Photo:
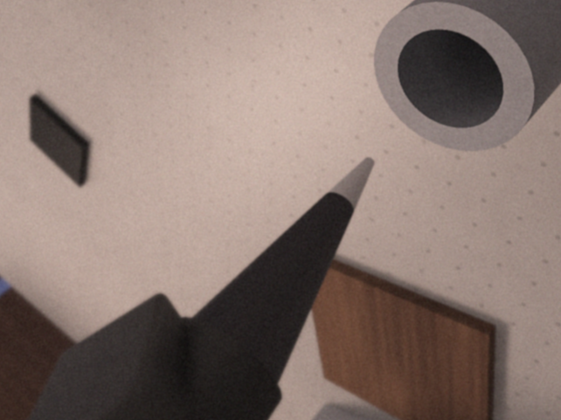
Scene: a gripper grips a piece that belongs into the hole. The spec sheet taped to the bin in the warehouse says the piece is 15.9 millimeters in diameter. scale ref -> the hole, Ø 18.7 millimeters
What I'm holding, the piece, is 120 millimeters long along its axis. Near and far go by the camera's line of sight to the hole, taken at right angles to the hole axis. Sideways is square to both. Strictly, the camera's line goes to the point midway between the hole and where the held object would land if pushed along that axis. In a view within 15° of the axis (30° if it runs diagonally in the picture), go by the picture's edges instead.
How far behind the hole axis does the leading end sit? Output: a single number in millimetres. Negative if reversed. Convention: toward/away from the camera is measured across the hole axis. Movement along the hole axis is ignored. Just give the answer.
-1.4

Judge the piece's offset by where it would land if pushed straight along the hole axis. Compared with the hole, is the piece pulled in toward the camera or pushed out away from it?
Pulled in

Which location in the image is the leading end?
(369, 161)

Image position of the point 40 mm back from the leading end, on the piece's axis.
(216, 374)

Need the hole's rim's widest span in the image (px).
113 px

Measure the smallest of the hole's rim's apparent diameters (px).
90 px

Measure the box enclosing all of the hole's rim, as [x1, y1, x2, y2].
[397, 29, 503, 127]

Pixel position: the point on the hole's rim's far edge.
(417, 109)

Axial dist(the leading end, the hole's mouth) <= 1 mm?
no

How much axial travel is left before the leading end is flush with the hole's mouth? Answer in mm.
26.1 mm

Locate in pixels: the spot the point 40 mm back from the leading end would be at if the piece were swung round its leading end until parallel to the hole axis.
(188, 338)

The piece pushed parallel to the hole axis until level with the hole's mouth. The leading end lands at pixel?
(455, 77)

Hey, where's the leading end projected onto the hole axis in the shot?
(362, 162)

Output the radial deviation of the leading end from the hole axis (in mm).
1.5 mm
